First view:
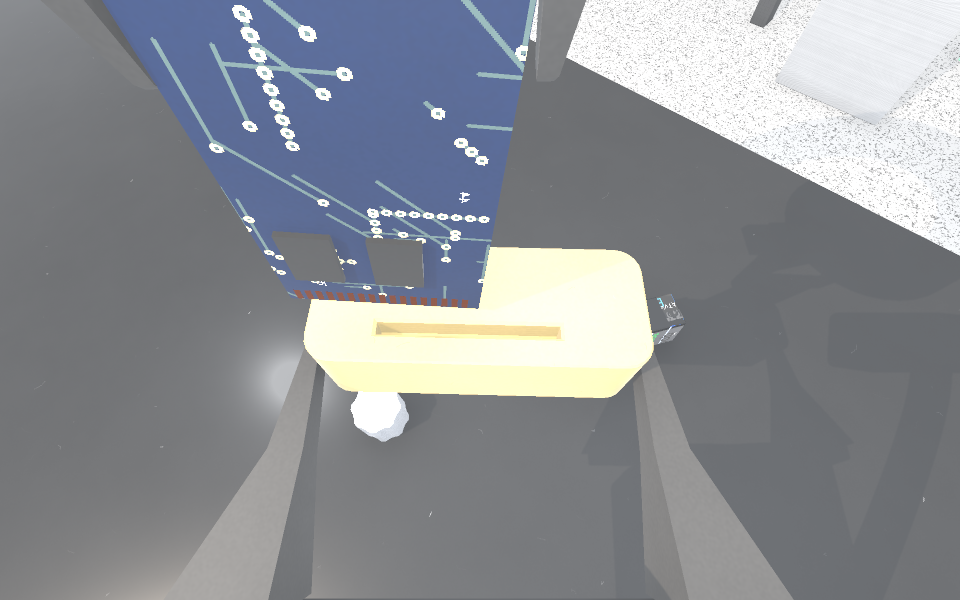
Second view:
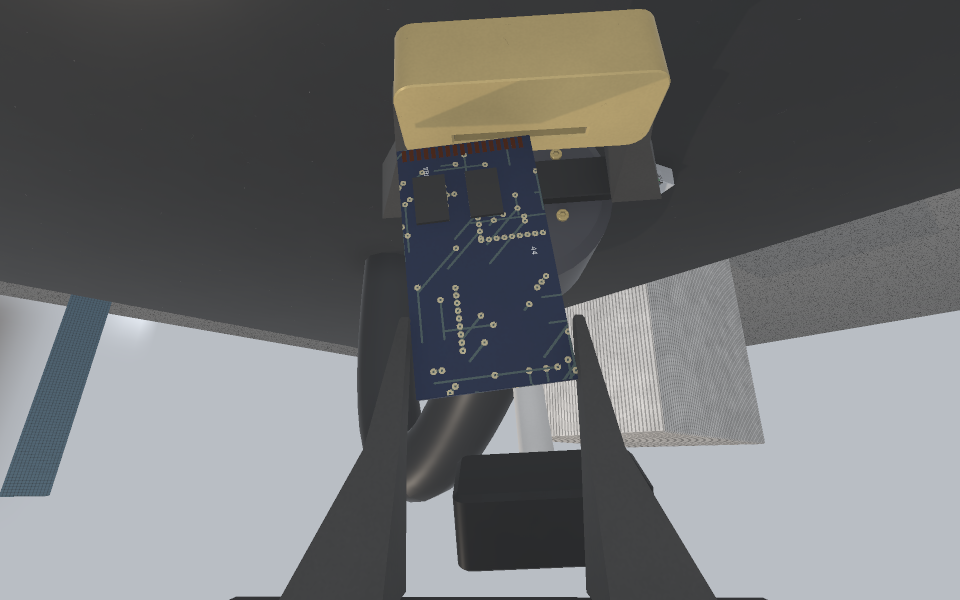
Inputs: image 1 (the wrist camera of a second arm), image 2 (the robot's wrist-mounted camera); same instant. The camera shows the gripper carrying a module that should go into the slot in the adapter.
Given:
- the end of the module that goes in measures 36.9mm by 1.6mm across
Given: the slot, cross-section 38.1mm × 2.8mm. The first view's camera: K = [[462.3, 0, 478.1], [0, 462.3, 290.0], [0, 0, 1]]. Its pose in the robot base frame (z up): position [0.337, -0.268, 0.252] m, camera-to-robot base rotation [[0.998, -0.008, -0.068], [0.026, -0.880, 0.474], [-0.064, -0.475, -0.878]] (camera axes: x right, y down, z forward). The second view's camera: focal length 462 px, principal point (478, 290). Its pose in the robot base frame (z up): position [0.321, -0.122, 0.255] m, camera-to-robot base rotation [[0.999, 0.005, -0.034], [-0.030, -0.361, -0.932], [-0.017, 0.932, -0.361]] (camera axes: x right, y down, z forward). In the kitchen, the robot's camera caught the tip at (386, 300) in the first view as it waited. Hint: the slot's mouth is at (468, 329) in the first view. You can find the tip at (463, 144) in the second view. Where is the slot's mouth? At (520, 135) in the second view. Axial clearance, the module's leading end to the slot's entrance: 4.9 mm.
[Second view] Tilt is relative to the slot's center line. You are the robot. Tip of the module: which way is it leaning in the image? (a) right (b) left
b
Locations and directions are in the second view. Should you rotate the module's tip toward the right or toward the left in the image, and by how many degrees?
Toward the right, 4°
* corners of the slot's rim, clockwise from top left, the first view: (376, 320), (561, 325), (561, 338), (374, 333)
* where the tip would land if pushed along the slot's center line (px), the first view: (390, 311)
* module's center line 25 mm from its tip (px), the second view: (474, 223)
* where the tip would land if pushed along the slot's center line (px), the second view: (462, 130)
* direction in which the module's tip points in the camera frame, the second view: [-0.13, -0.93, 0.35]
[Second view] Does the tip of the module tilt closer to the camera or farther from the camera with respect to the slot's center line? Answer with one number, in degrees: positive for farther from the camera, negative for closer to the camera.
-1
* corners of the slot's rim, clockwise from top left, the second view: (453, 136), (587, 128), (585, 134), (454, 142)
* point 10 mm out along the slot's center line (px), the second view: (523, 164)
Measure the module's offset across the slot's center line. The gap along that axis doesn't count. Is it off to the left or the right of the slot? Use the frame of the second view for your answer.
left
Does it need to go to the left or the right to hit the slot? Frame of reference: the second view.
right
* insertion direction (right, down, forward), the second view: [-0.05, -0.93, 0.37]
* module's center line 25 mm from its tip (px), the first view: (370, 228)
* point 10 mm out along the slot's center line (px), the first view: (467, 307)
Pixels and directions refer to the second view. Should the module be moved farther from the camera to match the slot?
Yes
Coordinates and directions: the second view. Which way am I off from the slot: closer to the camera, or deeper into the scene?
Closer to the camera.
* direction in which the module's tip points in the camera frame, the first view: [-0.08, 0.46, 0.89]
